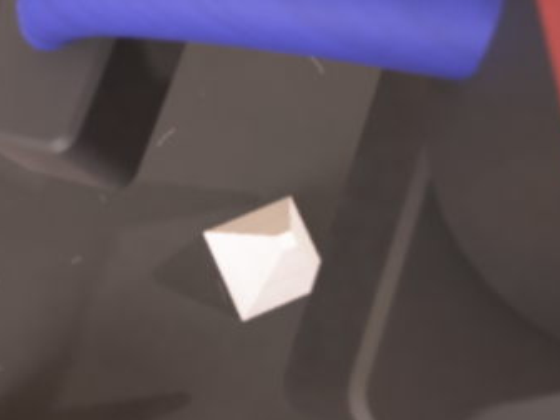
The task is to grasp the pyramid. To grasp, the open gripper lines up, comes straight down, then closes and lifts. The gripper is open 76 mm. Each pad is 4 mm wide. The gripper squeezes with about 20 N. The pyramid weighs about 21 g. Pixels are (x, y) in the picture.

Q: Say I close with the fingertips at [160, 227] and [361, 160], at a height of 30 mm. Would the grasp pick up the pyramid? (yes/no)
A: no
